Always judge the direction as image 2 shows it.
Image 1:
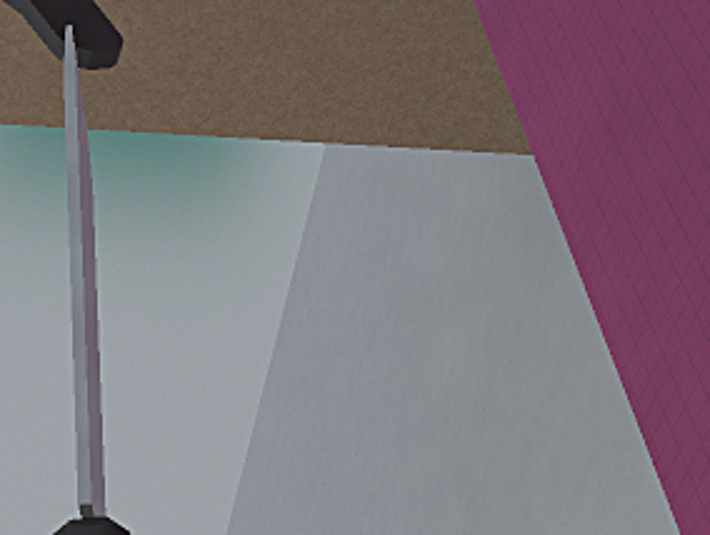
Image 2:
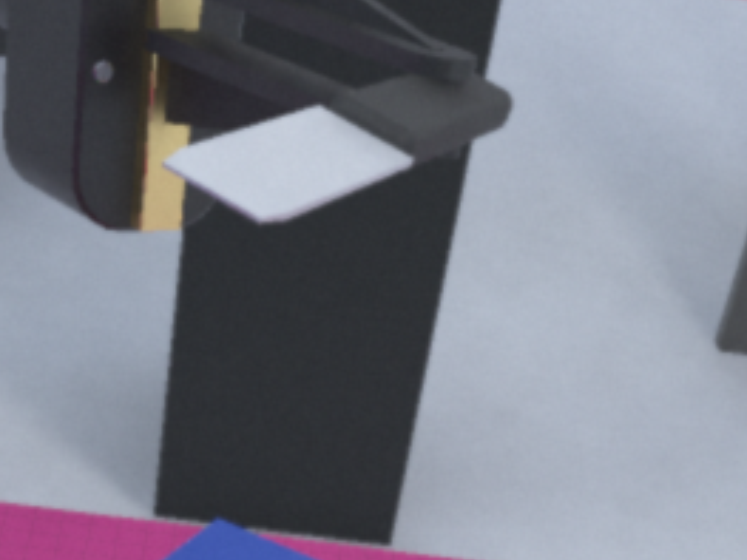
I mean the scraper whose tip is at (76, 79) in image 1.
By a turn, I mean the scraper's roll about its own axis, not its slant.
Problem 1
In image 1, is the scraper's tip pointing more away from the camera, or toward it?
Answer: away
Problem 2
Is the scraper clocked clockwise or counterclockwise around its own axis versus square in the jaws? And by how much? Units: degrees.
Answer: 15° clockwise
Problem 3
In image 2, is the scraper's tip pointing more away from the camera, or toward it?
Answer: toward
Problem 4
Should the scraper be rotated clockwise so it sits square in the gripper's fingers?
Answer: no
